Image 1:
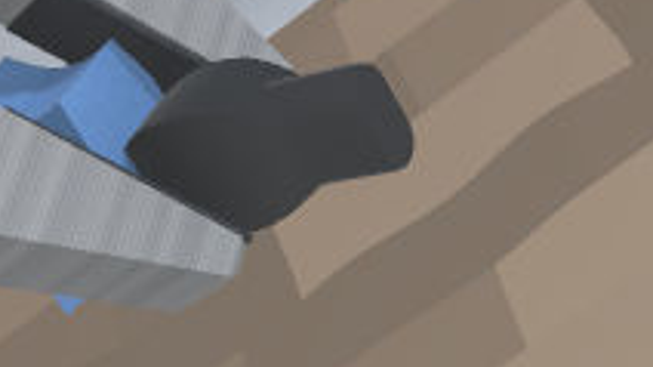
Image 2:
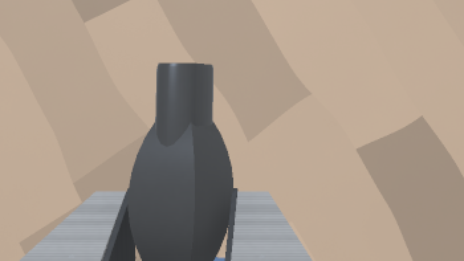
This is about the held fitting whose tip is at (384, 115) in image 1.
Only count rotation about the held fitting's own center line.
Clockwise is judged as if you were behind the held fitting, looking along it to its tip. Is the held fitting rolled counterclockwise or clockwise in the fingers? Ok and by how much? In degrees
counterclockwise, 18°

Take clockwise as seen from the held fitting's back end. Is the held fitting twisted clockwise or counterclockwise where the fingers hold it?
counterclockwise

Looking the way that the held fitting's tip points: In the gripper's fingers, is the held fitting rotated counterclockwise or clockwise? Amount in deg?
counterclockwise, 18°
